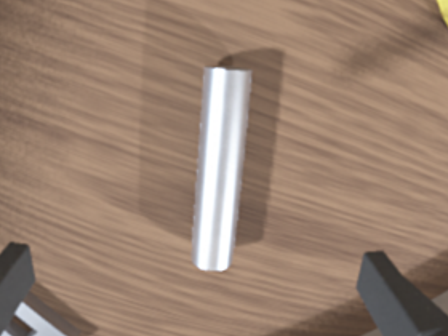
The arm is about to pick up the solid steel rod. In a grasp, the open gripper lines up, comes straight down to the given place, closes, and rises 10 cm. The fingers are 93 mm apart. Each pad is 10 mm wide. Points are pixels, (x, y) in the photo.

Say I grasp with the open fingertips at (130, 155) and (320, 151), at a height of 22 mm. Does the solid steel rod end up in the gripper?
No
